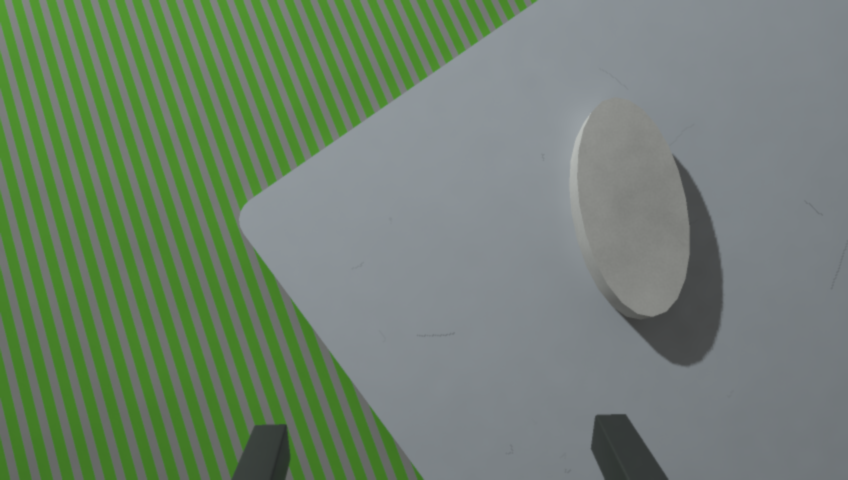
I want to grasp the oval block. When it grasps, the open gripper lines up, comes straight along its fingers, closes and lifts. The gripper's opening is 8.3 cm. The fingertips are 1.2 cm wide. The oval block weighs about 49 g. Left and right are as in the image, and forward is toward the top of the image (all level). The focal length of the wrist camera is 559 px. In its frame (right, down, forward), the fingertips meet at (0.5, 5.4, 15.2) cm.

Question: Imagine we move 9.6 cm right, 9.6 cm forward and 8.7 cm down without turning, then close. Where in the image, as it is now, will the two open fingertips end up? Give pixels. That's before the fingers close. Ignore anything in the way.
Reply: (545, 203) and (719, 201)

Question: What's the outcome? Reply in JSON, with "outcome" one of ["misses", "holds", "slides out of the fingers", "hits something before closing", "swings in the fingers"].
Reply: {"outcome": "holds"}

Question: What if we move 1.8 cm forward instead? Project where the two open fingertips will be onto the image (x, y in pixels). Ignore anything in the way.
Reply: (292, 375) and (588, 367)
